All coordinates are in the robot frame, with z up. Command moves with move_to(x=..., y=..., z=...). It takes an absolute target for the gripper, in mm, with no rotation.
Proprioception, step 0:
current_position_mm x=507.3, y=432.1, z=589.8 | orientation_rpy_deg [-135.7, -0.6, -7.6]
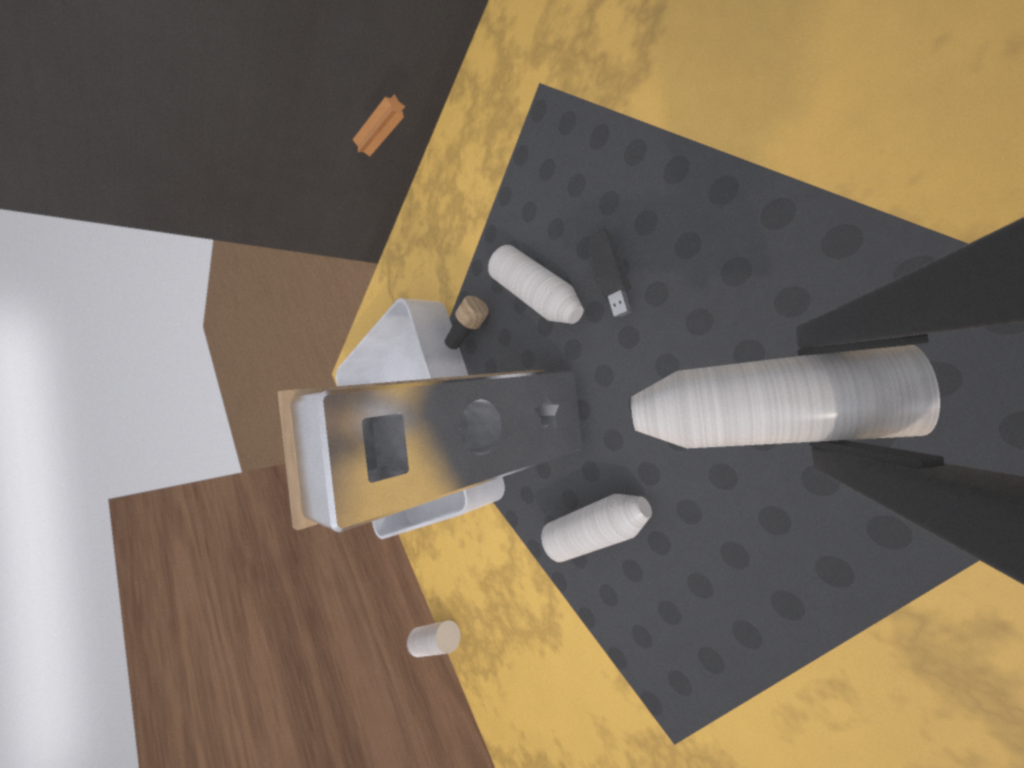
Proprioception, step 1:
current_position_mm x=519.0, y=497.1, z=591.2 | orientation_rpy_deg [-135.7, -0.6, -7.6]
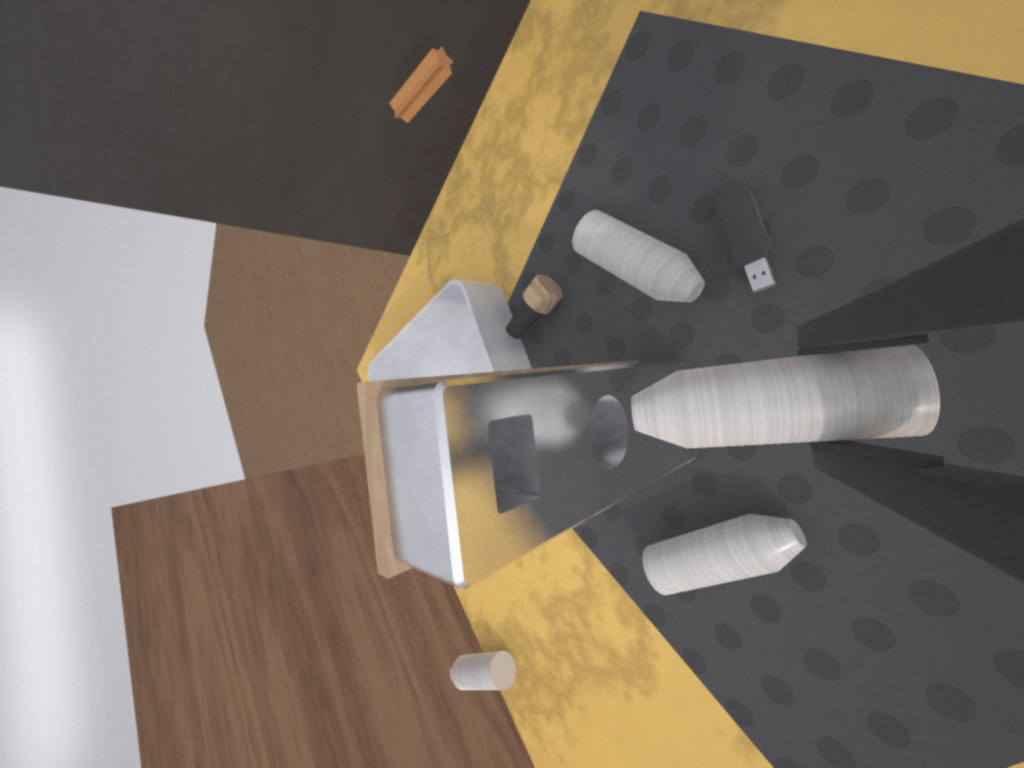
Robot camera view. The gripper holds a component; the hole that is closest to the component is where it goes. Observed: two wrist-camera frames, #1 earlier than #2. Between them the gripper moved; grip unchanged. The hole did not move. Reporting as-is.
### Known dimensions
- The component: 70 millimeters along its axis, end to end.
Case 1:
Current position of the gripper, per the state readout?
x=519.0, y=497.1, z=591.2
